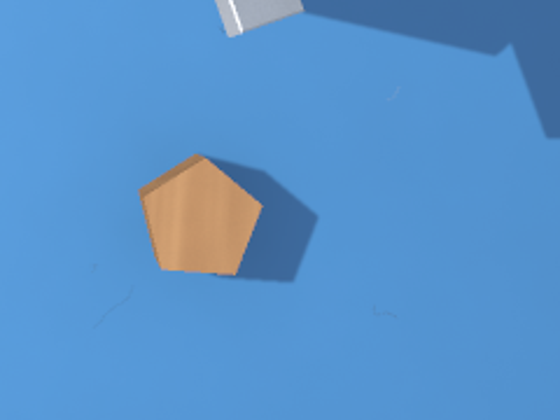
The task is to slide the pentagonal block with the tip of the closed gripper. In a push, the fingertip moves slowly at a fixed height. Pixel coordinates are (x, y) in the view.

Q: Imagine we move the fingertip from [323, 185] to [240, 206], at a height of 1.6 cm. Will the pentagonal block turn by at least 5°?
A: No.
